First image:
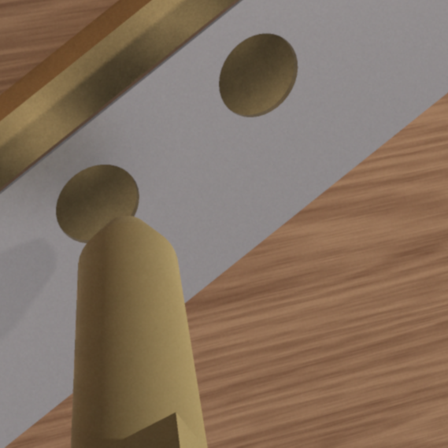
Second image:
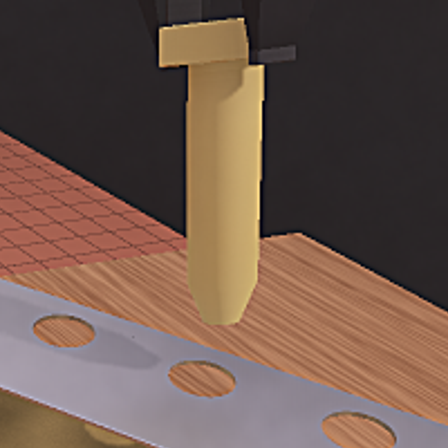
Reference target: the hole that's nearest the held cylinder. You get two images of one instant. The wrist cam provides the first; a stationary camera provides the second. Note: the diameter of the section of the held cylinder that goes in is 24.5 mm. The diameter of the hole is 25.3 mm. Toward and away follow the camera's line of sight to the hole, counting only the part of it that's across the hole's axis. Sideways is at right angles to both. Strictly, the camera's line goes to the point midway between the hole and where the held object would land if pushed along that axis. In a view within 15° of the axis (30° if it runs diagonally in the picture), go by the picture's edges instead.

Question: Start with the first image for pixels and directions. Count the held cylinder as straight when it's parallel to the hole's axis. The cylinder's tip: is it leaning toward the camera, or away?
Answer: away

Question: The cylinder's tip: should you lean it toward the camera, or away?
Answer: toward

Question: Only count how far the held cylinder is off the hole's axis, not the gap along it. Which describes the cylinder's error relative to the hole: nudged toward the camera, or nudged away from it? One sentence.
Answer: It's nudged toward the camera.

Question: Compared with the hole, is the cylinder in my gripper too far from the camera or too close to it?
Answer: It's too close to the camera.

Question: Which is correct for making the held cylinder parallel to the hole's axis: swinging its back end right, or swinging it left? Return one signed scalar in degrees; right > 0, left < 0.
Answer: 16.2
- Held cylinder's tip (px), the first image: [126, 237]
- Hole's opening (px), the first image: [98, 204]
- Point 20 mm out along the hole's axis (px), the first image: [123, 238]
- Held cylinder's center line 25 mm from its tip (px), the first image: [129, 291]
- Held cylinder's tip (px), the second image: [221, 320]
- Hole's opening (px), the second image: [201, 378]
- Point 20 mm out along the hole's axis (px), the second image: [213, 333]
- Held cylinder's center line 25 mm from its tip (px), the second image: [222, 253]
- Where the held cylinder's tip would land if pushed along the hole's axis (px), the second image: [207, 375]
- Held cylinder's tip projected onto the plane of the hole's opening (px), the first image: [95, 195]
